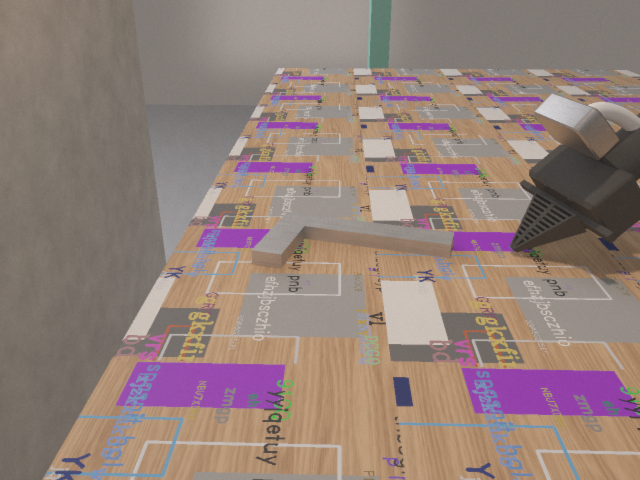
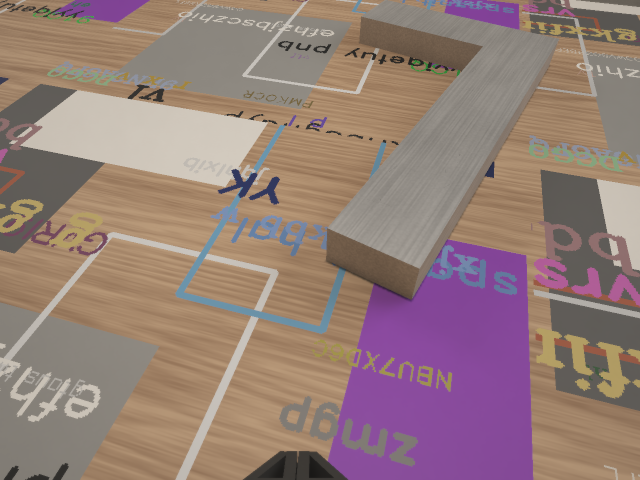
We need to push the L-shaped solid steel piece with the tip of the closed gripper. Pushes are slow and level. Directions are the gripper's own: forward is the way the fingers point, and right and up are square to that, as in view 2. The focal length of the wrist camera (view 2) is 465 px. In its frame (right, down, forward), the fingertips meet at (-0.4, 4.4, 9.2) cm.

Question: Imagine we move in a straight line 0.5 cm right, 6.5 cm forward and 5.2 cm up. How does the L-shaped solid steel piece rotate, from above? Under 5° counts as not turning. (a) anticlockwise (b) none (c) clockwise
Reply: c

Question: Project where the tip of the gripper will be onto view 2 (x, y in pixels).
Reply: (323, 190)

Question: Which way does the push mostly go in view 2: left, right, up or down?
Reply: up

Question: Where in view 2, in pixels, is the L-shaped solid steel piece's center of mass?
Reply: (454, 94)

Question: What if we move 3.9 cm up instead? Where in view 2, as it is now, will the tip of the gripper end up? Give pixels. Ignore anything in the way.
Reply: (298, 270)
